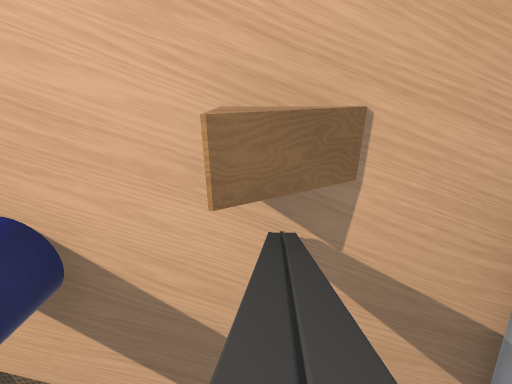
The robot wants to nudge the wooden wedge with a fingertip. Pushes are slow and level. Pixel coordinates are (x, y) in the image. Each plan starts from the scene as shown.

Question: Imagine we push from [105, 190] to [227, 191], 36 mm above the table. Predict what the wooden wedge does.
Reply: It slides, and turns counterclockwise by about 10° (seen from above).

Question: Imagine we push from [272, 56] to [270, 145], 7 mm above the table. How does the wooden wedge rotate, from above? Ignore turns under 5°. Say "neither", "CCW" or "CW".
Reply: neither

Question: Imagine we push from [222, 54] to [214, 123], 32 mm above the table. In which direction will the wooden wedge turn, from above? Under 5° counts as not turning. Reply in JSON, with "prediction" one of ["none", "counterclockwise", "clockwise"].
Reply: {"prediction": "counterclockwise"}

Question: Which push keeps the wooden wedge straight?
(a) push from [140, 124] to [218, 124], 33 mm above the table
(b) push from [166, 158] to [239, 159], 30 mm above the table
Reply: (b)

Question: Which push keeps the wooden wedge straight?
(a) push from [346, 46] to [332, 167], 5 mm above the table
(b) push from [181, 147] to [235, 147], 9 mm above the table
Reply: (b)
